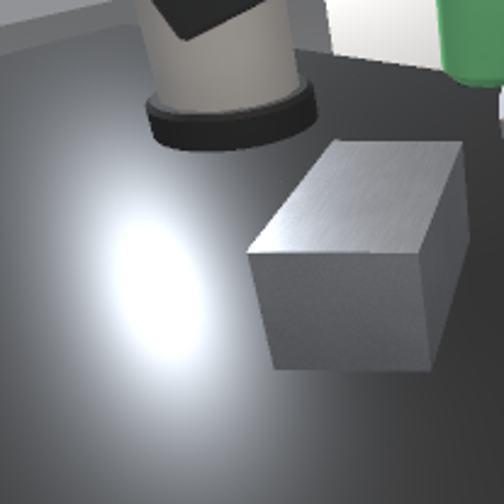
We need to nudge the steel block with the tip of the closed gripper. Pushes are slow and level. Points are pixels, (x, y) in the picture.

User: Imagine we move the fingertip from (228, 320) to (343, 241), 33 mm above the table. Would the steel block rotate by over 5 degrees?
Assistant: No
